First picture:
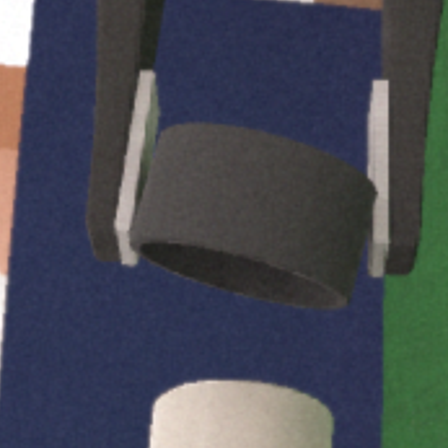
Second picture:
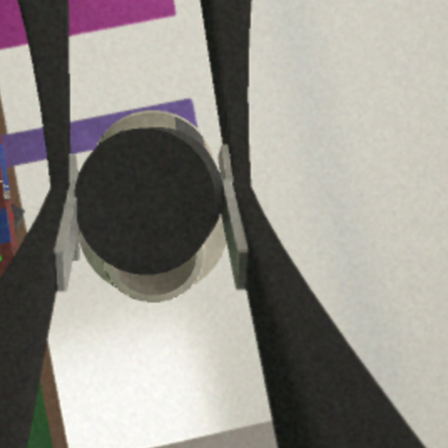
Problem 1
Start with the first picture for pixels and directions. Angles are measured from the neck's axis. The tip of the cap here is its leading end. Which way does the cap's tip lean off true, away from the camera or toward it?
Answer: Away
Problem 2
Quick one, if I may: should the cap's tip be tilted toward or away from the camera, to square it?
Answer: Toward
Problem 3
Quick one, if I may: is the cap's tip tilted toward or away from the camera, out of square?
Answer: Away
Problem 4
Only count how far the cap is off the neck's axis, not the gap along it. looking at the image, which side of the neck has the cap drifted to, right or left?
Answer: left
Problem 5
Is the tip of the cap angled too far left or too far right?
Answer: Too far left
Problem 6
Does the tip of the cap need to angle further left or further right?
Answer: Further right
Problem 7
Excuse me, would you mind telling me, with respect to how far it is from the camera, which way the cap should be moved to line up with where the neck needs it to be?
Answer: Farther from the camera
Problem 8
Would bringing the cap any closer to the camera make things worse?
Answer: Yes
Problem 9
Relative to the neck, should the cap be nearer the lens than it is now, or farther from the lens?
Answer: Farther
